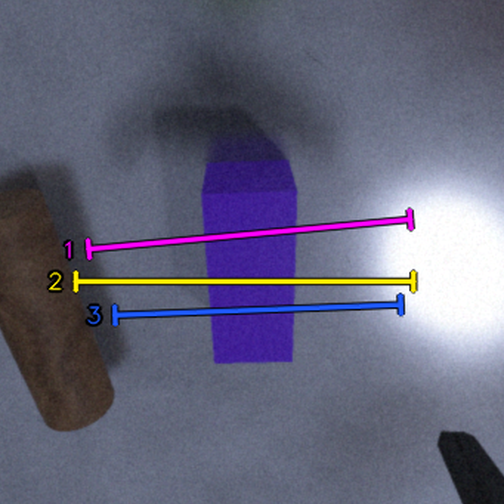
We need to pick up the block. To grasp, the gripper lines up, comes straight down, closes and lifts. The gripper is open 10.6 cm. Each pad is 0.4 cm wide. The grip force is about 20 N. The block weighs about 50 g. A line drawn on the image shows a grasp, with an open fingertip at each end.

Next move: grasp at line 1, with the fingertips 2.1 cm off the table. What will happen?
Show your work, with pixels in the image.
Open fingertips: (88, 249) and (410, 219)
Way in: clear.
The fingers overlap it by 0.9 cm from their tips.
Width at the pads: 2.8 cm
Once gripped, the pads press on it head-on.
Weight: about 50 g
Center of mass: (250, 264), 1.5 cm horizontally from the middle of where it's gripped
The pads can hold that.
Answer: It's held firmly, and lifts cleanly.
